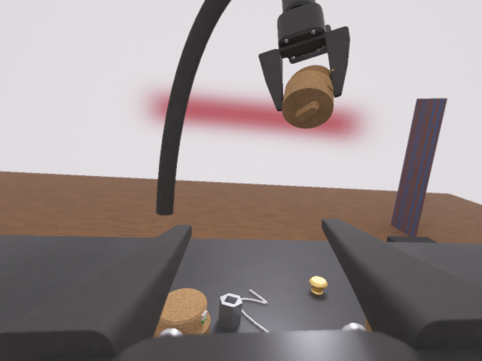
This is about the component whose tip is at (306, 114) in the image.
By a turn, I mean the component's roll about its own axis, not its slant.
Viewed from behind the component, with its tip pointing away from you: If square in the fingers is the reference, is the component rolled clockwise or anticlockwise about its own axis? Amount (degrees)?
23° clockwise
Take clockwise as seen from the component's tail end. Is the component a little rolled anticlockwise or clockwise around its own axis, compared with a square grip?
Clockwise
